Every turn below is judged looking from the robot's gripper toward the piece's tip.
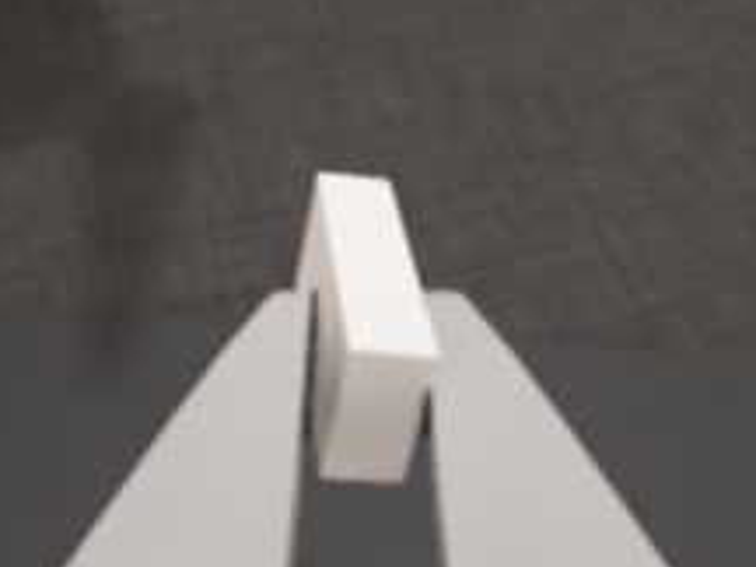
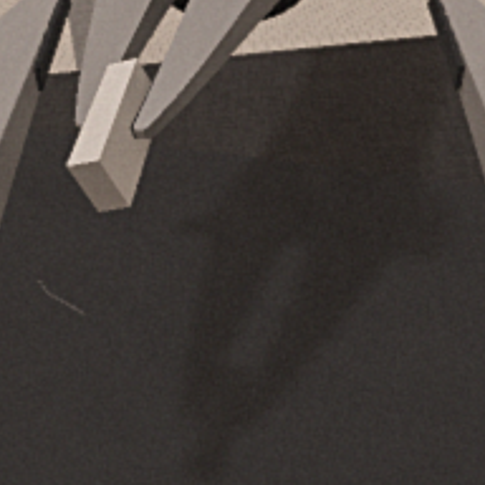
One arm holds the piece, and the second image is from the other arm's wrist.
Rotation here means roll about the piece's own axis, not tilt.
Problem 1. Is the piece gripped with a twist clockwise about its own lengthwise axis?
Yes
